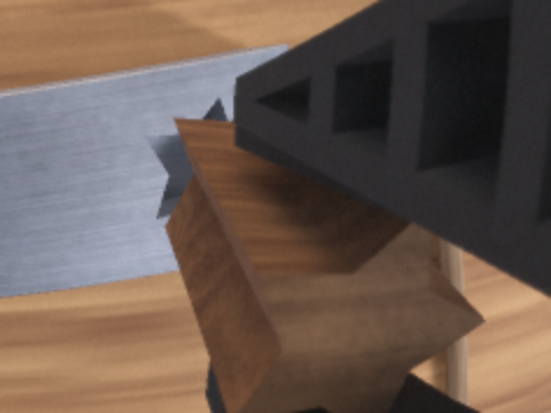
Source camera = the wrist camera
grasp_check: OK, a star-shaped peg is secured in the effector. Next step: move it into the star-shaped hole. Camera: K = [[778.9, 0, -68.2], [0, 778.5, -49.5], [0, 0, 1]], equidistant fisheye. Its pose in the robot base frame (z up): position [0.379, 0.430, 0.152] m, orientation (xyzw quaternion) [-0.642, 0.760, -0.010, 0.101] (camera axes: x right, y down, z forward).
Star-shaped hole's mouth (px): [207, 168]
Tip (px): [246, 170]
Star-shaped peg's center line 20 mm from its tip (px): [301, 250]
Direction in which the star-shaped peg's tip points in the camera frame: [0.12, -0.10, 0.99]
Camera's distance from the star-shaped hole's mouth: 13.0 cm
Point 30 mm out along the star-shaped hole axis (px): [255, 198]
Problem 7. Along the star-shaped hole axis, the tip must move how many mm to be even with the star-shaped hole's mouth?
Can't tell exactly when looking along the axis: probably 34 to 48 mm. A side view would settle it.
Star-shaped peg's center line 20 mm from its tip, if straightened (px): [303, 199]
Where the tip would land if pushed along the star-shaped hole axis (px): [185, 139]
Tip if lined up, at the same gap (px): [275, 210]
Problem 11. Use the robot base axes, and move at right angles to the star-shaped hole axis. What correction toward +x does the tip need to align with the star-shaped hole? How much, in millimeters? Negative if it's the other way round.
-5
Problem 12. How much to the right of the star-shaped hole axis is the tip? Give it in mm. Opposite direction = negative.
-4
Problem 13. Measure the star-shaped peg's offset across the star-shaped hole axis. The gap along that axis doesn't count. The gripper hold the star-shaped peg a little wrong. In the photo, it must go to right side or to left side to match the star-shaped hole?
Right side
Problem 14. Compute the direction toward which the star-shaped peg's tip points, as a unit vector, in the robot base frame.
[0.24, -0.03, -0.97]
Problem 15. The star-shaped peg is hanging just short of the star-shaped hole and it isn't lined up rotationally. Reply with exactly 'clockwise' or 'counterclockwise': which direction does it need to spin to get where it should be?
counterclockwise
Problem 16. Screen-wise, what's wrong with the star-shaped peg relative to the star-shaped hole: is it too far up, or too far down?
It's too far up on the screen.
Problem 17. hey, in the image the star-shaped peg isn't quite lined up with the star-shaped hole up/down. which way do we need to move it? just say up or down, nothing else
down
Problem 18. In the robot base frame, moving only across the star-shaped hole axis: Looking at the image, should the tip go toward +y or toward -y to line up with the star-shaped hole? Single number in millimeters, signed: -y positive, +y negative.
+3
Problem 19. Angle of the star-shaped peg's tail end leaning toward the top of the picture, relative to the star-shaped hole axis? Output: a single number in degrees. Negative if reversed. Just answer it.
-14
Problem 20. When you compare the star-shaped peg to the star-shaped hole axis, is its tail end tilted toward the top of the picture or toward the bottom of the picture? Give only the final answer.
Down
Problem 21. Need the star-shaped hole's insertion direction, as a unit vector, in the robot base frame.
[0.00, 0.00, -1.00]
